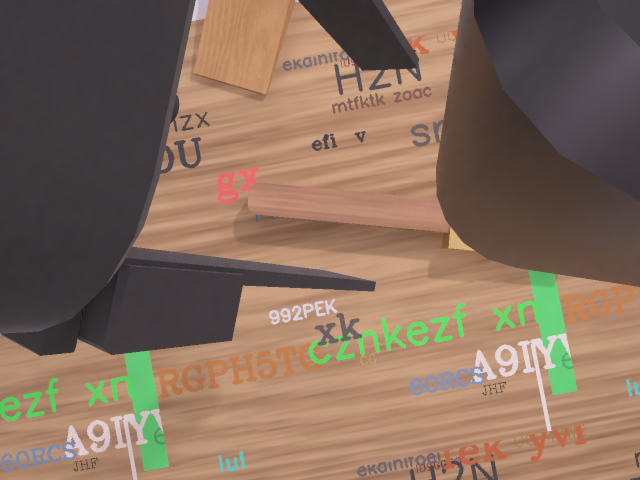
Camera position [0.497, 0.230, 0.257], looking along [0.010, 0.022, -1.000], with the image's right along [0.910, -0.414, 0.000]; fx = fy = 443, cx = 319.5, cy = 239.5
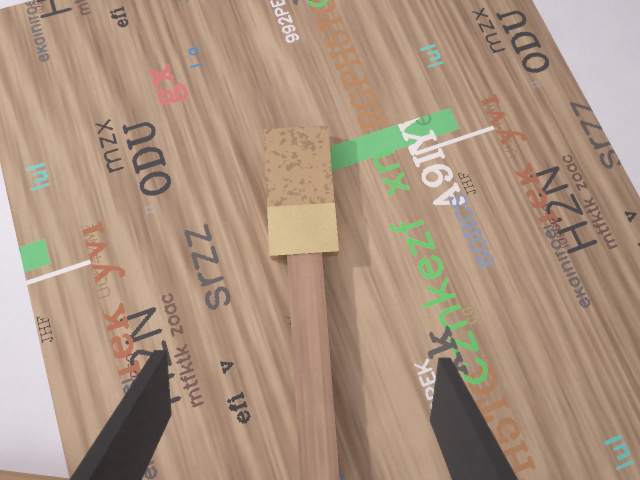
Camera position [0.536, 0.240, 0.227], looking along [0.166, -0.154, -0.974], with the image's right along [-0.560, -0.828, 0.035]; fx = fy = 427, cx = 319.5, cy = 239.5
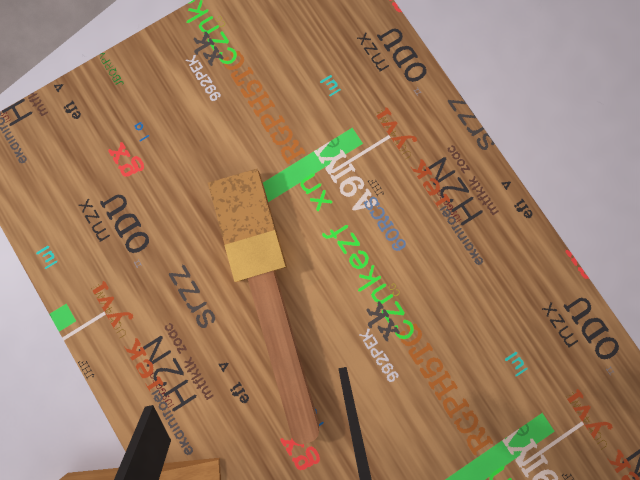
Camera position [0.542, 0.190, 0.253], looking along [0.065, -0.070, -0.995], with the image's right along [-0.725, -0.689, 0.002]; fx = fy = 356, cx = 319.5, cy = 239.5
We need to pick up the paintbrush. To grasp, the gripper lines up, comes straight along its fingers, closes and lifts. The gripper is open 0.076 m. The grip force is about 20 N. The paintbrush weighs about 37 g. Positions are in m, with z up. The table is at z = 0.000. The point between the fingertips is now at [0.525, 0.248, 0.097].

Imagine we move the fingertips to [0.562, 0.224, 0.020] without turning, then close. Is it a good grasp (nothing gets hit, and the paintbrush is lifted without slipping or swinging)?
No

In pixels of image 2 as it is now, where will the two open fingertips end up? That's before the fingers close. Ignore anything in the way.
[224, 272] and [380, 277]

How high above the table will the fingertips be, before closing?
0.020 m

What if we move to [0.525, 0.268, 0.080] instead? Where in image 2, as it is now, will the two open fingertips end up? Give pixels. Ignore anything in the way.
[130, 414] and [367, 419]

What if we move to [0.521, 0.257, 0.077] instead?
[171, 404] and [401, 409]

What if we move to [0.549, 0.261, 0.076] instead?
[121, 338] and [344, 344]

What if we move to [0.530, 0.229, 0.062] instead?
[237, 332] and [437, 338]

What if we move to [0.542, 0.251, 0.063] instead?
[169, 336] and [373, 341]

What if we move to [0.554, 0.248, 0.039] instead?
[177, 309] and [353, 314]

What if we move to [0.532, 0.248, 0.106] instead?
[147, 364] and [427, 371]

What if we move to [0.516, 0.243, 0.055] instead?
[227, 384] and [424, 389]
